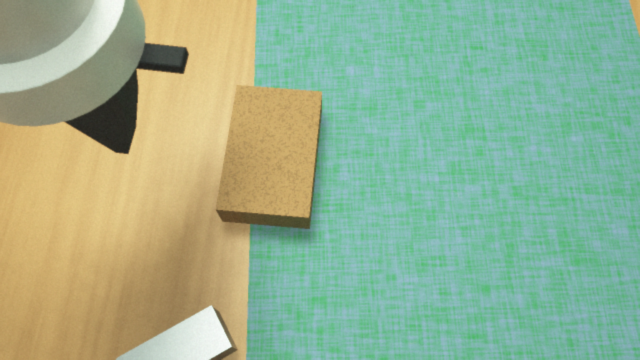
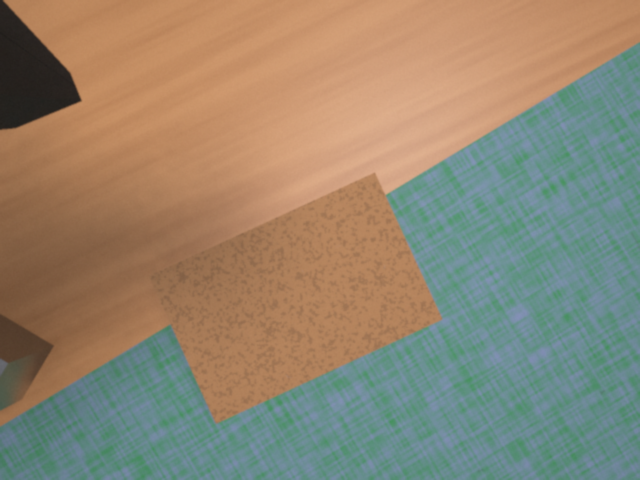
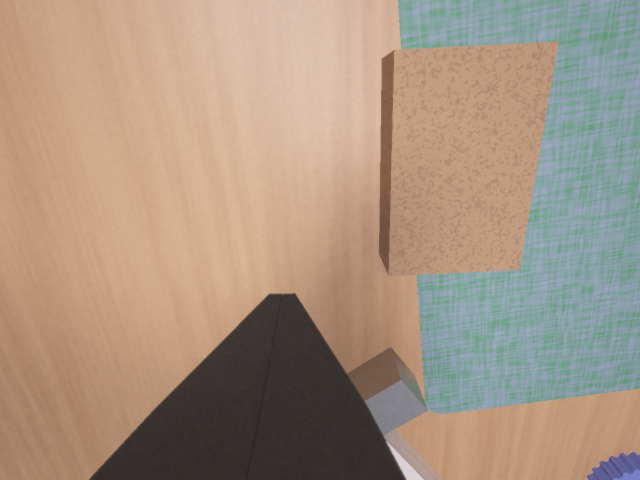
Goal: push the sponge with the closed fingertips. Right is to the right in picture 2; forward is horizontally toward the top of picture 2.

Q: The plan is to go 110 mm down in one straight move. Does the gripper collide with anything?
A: Yes
